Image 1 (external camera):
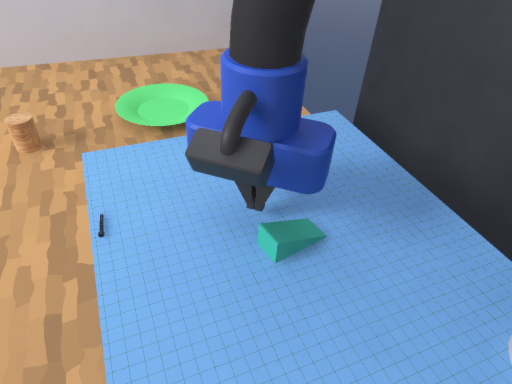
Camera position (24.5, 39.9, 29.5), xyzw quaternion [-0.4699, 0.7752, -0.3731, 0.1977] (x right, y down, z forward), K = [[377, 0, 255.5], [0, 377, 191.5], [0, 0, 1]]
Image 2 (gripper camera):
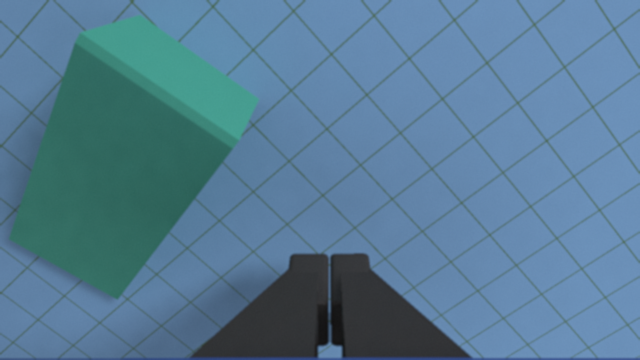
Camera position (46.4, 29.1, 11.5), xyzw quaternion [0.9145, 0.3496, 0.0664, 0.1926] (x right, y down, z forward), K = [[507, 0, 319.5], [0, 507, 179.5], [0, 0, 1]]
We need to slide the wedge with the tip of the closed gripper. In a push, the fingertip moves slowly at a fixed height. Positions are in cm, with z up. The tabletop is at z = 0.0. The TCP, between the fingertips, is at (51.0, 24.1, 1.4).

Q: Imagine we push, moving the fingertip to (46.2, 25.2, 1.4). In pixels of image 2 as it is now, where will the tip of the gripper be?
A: (194, 107)

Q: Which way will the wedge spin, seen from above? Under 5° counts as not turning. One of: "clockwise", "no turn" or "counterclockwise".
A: counterclockwise
